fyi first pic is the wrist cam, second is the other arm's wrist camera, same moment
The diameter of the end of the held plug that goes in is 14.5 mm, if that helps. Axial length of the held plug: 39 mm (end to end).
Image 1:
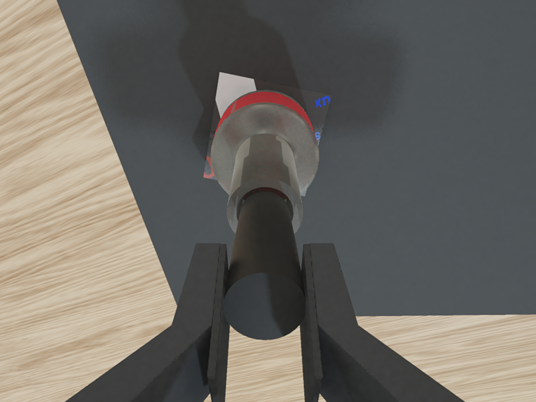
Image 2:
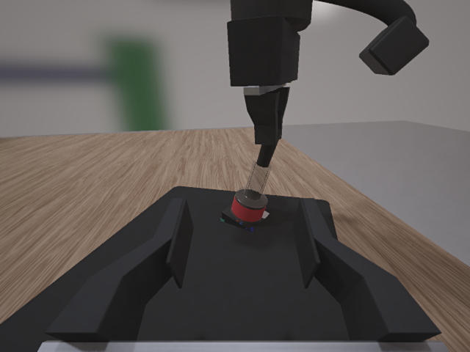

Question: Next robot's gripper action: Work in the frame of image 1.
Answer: It's lined up and straight, so push it straight in.
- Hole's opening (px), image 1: (264, 213)
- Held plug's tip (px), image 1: (264, 214)
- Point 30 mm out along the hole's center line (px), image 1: (264, 279)
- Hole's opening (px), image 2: (262, 164)
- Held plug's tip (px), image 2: (262, 164)
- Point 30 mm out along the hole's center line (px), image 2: (271, 137)
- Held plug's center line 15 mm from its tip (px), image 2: (266, 151)
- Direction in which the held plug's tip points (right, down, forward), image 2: [-0.24, 0.82, 0.52]
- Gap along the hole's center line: 0.2 mm
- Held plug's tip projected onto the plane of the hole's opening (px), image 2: (262, 164)
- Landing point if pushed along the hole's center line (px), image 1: (264, 213)
